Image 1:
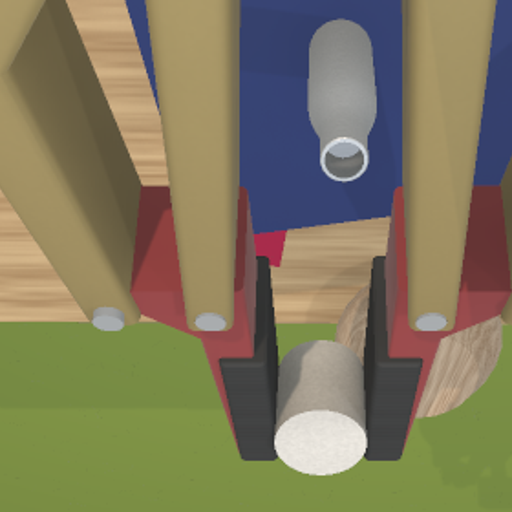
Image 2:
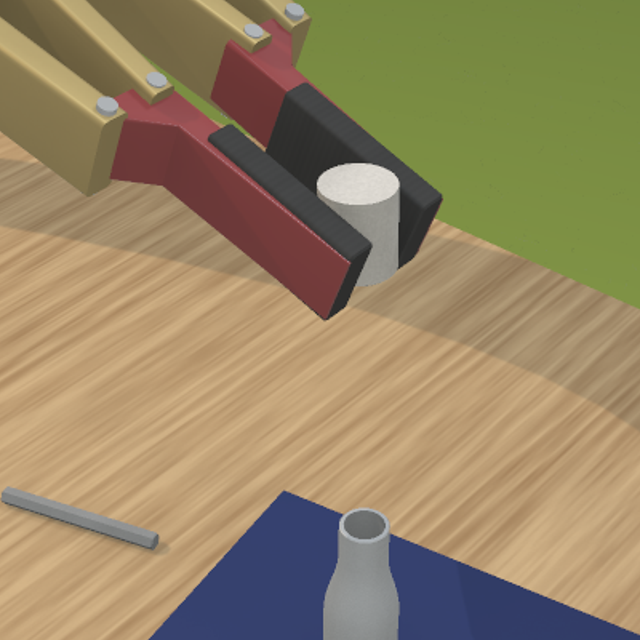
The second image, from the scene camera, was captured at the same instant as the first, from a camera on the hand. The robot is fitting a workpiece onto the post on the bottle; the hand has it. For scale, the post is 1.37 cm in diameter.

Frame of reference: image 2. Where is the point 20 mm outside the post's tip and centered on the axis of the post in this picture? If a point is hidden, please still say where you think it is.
(366,468)
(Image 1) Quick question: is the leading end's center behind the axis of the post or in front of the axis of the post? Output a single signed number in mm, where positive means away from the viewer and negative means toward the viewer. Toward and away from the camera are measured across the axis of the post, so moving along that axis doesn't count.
0
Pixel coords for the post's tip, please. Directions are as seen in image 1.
(344,160)
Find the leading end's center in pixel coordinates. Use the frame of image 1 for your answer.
(321,372)
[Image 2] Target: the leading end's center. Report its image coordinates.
(358,265)
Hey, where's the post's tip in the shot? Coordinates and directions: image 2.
(364,524)
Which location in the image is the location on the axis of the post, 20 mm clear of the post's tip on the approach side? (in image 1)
(345,199)
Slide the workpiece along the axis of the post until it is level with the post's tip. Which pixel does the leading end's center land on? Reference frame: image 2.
(350,538)
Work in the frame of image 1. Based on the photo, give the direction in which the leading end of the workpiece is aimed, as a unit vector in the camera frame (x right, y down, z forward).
[0.00, -0.70, 0.71]
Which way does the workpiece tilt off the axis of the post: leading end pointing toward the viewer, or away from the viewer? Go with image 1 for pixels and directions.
away
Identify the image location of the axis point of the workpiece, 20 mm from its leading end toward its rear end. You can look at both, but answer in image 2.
(358,189)
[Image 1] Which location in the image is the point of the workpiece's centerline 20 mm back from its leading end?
(320,438)
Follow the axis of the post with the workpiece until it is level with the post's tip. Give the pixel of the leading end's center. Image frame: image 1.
(321,161)
